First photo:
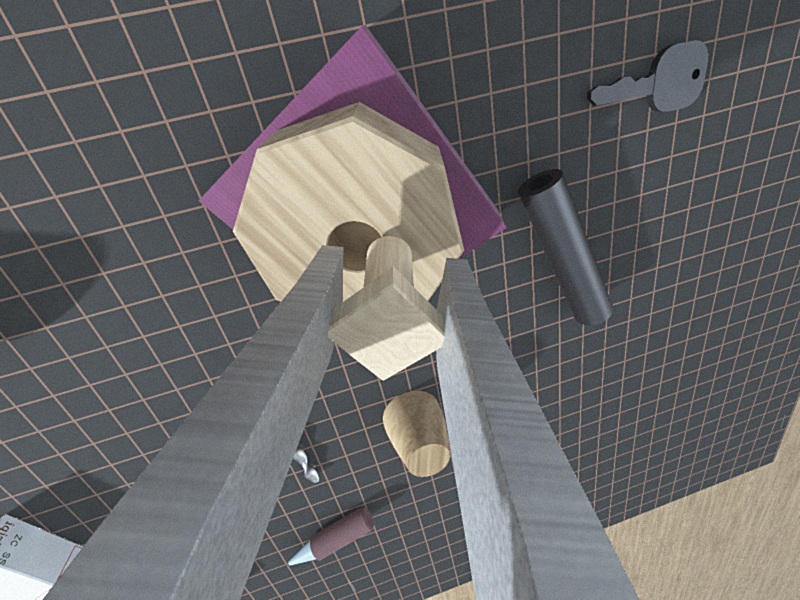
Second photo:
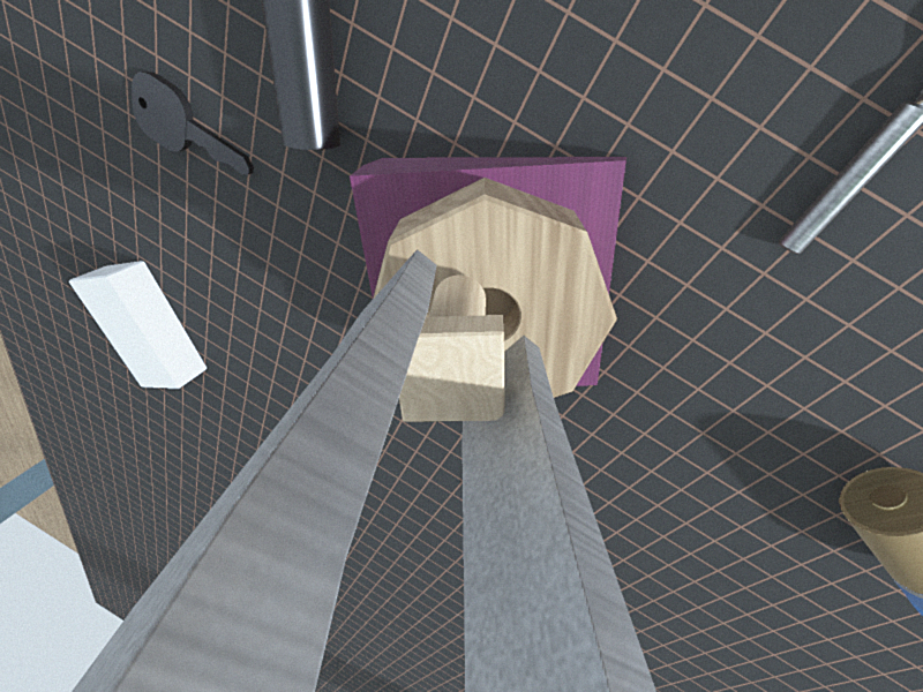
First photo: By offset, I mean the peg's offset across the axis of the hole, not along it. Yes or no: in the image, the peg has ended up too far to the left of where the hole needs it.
No
